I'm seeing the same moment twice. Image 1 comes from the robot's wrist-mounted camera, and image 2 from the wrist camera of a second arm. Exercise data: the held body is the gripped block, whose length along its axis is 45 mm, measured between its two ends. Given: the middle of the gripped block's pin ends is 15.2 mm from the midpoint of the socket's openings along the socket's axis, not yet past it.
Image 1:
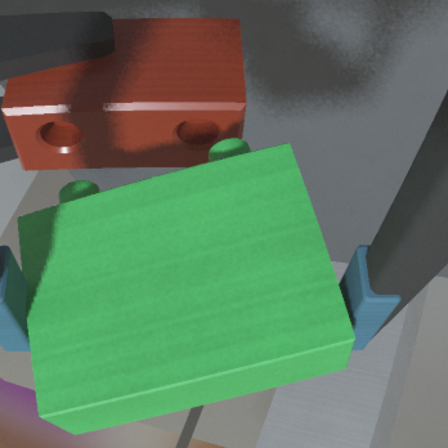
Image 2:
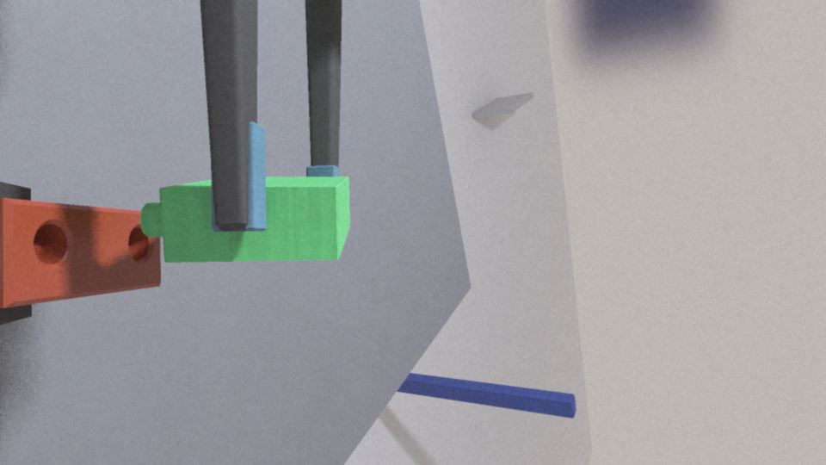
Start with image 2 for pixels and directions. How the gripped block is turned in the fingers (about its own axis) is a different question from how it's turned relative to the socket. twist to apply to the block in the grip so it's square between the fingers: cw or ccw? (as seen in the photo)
cw
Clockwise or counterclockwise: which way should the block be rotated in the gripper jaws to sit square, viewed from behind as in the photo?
Clockwise
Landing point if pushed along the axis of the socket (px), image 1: (154, 111)
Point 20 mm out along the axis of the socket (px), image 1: (123, 212)
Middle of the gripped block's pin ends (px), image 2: (171, 212)
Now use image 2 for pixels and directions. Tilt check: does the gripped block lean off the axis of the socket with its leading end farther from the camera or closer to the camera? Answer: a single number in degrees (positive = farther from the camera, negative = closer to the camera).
-11
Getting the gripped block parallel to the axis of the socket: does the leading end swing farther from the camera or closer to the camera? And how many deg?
Farther, 11°
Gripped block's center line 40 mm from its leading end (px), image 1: (195, 362)
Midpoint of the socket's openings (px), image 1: (128, 135)
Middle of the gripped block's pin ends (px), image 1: (152, 169)
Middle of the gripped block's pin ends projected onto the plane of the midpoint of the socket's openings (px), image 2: (119, 214)
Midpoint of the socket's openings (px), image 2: (103, 243)
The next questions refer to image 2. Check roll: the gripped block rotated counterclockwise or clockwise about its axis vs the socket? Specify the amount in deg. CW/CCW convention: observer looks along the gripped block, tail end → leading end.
Counterclockwise, 10°
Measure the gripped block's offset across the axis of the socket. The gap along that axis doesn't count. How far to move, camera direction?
6 mm toward the camera.
